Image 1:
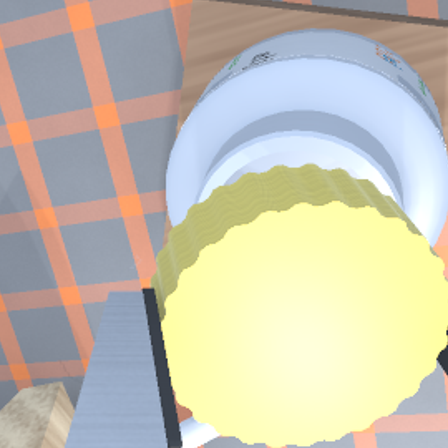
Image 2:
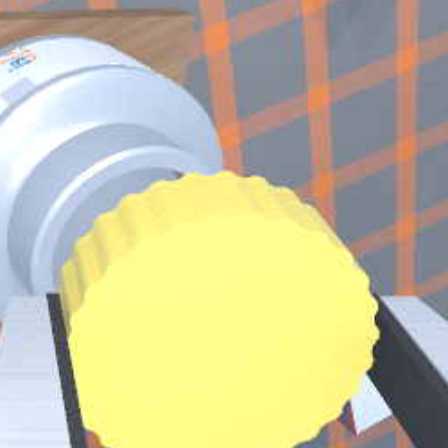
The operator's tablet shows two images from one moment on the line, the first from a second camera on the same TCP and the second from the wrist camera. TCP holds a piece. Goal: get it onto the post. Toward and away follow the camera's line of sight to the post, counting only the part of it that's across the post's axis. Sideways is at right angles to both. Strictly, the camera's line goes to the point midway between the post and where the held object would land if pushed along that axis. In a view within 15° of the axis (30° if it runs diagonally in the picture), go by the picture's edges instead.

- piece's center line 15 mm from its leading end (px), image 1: (302, 332)
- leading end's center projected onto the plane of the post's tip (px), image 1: (293, 236)
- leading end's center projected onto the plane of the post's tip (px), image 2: (135, 247)
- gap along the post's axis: 0.0230 m
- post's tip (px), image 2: (135, 252)
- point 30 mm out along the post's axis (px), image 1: (279, 302)
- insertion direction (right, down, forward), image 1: [0.31, -0.49, 0.82]
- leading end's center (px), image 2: (196, 304)
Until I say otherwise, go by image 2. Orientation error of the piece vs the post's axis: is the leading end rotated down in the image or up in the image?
up
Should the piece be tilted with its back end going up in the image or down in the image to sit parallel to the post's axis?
up
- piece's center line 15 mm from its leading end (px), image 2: (217, 352)
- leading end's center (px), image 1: (282, 288)
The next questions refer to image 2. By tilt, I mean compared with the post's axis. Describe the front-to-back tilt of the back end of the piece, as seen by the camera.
Leaning toward the camera
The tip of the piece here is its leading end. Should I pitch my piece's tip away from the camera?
No.
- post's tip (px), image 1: (293, 231)
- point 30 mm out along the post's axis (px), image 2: (217, 330)
